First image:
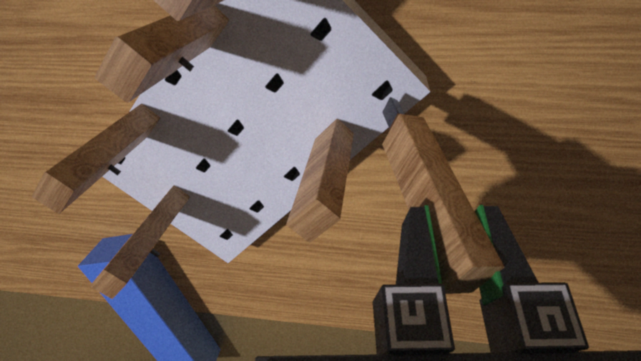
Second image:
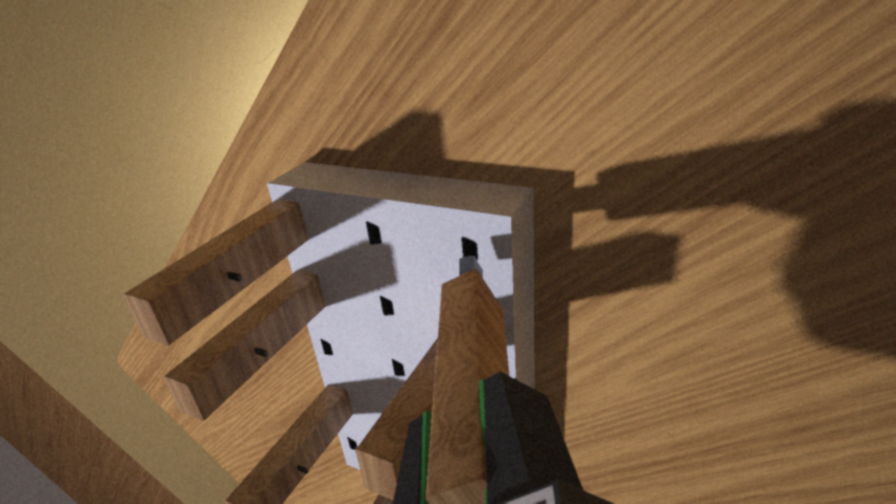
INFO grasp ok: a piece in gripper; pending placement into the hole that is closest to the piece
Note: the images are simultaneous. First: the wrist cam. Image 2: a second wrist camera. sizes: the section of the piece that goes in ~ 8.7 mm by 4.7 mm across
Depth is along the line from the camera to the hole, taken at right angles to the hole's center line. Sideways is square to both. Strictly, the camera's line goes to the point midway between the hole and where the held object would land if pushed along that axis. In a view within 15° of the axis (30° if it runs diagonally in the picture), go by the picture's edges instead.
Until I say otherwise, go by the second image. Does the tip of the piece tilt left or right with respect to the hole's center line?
Left

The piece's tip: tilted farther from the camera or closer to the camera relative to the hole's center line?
Farther

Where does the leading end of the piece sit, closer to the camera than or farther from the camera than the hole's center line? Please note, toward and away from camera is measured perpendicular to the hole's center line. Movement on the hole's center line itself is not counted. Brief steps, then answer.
The second image: tip at (472, 265), hole at (469, 250)
The first image: tip at (390, 105), hole at (383, 91)
Let g be the gap along the axis, d the offset away from the second image's camera, and s the offset to the right in the second image
s ≈ 3.5 mm
In the second image it looks 3.2 mm out along the axis: 0.64 g + 0.77 d - 0.01 s = 3.2
In the first image it looks 3.1 mm across the axis (right is positive): -0.99 d + 0.14 s = 3.1
Solving: g = 8.2 mm, d = -2.6 mm
Answer: Closer

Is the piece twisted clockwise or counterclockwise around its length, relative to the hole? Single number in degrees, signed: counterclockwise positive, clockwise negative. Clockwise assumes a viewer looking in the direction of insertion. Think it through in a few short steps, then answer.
Across its tip, its midline runs from (465, 268) to (478, 262)
Matched to the hole, that would run from (464, 266) to (479, 265)
So it's rolled about 25° counterclockwise
Answer: 25

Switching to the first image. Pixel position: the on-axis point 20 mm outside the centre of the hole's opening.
(382, 109)

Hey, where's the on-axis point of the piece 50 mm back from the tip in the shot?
(432, 196)

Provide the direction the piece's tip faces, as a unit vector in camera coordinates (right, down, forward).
[-0.17, -0.75, 0.64]

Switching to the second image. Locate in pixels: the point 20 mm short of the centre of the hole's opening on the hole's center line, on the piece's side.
(442, 283)

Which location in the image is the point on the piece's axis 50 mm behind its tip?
(474, 383)

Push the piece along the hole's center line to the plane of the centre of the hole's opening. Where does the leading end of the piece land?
(482, 252)

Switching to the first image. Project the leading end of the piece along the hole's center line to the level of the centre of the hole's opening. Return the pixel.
(390, 98)
